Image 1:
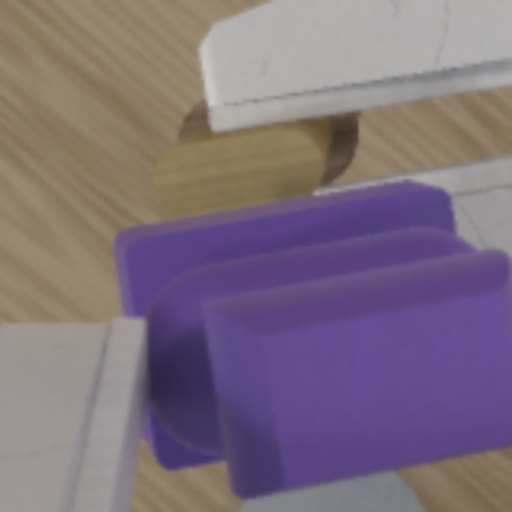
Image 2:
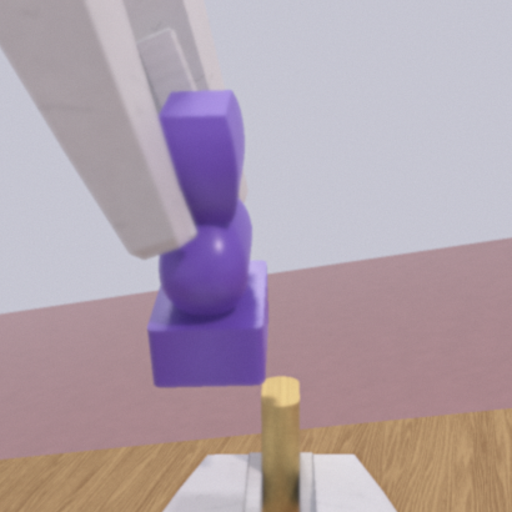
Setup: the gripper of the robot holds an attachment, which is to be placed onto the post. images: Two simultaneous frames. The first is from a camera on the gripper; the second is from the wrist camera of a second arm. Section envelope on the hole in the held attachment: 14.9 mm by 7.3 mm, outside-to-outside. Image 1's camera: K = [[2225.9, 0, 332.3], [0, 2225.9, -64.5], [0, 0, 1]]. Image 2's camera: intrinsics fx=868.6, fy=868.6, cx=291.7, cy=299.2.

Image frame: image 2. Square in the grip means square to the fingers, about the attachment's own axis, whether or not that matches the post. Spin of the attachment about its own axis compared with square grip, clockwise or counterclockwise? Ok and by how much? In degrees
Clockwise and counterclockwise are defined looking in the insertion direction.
counterclockwise, 9.1°
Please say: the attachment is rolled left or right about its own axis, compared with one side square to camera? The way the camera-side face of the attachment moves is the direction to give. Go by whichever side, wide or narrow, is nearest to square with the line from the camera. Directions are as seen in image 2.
left
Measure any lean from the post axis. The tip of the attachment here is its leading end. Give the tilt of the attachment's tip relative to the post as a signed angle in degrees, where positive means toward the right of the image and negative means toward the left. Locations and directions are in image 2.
+2.1°
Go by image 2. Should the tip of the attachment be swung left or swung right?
It should be swung left.
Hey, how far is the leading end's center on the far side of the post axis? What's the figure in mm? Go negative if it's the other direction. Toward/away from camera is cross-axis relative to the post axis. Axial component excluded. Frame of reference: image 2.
-1.7
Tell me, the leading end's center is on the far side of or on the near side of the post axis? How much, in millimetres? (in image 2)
near side, 1.7 mm
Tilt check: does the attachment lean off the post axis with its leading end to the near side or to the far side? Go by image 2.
far side
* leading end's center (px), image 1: (283, 311)
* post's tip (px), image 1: (238, 174)
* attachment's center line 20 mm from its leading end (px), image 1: (333, 345)
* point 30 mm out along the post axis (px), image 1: (214, 202)
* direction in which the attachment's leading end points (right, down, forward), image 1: [-0.19, 0.05, 0.98]
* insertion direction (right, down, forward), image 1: [0.01, 0.04, 1.00]
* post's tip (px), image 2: (280, 390)
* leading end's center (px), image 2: (215, 347)
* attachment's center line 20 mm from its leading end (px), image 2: (206, 231)
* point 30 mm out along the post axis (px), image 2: (279, 211)
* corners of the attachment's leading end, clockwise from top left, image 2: (172, 313), (268, 311), (265, 386), (152, 389)
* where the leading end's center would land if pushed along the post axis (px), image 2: (216, 396)
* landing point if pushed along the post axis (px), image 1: (287, 298)
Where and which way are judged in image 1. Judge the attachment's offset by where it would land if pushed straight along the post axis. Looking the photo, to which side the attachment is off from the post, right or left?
Right
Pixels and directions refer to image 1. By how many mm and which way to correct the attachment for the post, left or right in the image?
3.9 mm left
